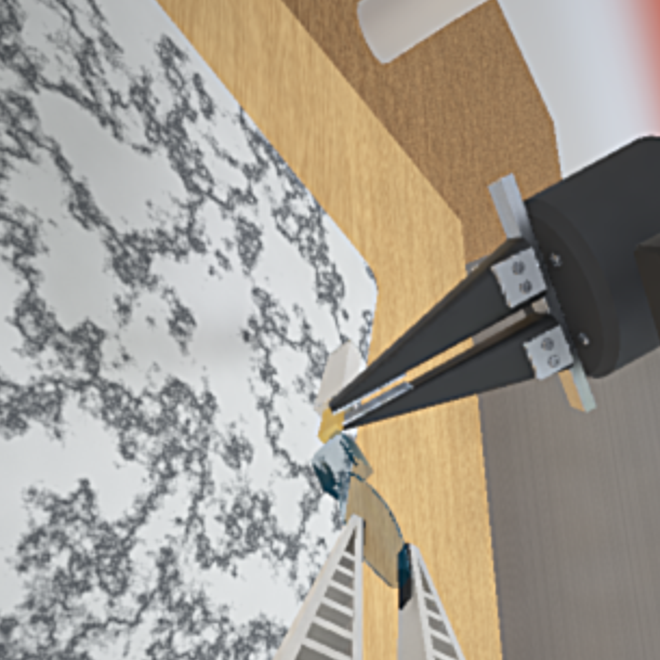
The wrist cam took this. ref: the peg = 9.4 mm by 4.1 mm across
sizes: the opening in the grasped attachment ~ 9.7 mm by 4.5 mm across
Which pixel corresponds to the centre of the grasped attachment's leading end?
(333, 452)

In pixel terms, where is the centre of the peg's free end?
(329, 434)

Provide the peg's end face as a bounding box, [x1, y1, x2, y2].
[317, 424, 342, 444]

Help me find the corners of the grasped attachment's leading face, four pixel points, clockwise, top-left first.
(337, 428), (357, 444), (330, 475), (308, 460)

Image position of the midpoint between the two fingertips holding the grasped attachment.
(381, 537)

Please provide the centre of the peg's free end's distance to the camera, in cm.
23.6 cm

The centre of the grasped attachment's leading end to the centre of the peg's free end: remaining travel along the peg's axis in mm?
24.1 mm

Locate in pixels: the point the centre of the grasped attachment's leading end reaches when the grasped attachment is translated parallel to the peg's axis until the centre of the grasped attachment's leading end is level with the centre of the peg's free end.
(337, 428)

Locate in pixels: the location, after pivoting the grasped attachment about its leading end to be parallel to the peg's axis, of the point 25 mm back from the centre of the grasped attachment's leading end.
(328, 482)

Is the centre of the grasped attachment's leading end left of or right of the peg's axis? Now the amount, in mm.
2.7 mm right

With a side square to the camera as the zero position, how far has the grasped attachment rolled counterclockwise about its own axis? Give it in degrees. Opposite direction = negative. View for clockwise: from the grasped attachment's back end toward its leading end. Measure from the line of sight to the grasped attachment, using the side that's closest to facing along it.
24

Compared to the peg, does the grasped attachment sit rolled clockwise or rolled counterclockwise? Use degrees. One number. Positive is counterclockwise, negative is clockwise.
12

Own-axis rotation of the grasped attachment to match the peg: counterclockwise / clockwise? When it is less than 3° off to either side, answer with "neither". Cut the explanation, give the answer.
clockwise

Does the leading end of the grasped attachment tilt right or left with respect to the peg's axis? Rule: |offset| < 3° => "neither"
left

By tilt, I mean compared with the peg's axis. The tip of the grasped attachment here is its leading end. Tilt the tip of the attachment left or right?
Right

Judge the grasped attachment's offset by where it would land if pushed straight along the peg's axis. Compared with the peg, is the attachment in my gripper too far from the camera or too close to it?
It's too close to the camera.

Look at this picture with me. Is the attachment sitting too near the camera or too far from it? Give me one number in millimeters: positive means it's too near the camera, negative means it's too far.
+3.0 mm

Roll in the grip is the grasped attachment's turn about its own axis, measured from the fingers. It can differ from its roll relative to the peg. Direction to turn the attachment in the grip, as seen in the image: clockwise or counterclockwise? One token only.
counterclockwise

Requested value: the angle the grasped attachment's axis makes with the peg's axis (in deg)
16
